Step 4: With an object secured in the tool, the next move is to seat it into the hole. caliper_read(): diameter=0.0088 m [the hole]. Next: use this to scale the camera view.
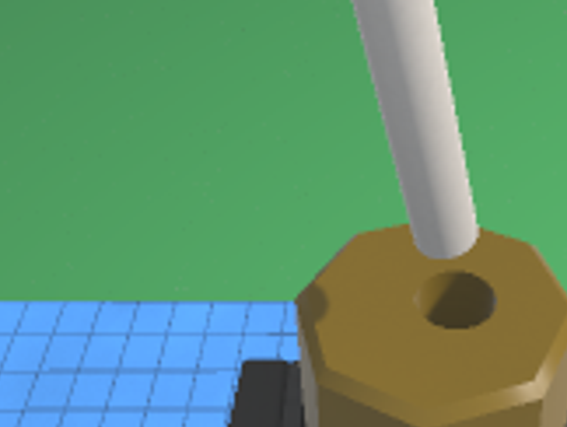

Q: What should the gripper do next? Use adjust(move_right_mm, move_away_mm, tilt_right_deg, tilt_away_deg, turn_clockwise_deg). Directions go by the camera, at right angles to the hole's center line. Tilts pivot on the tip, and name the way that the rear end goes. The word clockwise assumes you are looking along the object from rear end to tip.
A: adjust(1.3, 3.1, 10, 8, 0)

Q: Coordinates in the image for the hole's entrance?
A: (455, 299)

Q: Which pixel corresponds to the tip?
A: (446, 234)

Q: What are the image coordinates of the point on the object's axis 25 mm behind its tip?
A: (398, 25)

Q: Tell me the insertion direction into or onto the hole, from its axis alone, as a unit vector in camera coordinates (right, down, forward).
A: [-0.02, 0.88, 0.48]

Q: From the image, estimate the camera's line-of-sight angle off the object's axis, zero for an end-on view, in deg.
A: 43°

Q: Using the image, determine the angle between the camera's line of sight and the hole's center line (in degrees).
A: 46°

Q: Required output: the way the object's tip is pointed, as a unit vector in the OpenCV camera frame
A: [0.15, 0.80, 0.59]

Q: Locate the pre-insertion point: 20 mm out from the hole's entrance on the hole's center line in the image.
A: (461, 145)

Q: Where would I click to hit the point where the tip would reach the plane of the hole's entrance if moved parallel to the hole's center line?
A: (443, 320)
